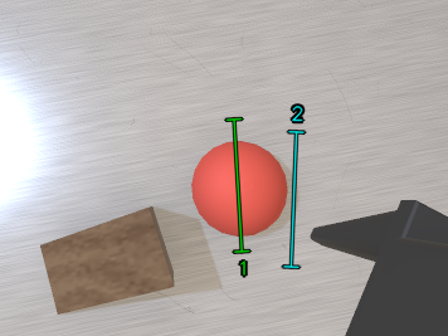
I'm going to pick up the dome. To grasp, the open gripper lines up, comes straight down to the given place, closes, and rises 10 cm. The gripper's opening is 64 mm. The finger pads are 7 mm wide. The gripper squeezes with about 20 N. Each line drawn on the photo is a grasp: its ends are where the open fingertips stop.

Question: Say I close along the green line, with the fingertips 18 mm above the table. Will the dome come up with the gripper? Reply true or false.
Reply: false
